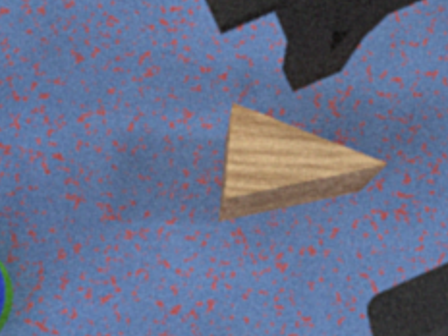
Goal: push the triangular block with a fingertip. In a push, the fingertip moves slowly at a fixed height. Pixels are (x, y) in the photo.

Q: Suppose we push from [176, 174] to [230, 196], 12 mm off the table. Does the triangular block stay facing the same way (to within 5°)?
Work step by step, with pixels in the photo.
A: In the photo, it goes mostly right.
The center of mass is at [274, 170]. Projected to the push's height, it's at [270, 177].
The push's line passes below the center of mass.
Pushing right, below the center of mass, turns it counterclockwise.
Answer: No.
